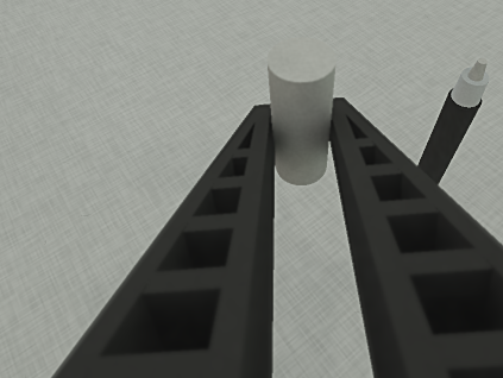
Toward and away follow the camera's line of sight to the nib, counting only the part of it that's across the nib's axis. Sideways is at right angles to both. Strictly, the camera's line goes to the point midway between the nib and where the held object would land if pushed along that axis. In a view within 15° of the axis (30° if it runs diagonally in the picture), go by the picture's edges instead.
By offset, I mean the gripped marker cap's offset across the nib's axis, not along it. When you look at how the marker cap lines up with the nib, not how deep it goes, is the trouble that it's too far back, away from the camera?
No
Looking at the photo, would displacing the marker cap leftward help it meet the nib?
No
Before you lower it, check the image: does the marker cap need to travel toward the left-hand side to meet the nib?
No
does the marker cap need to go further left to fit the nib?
no
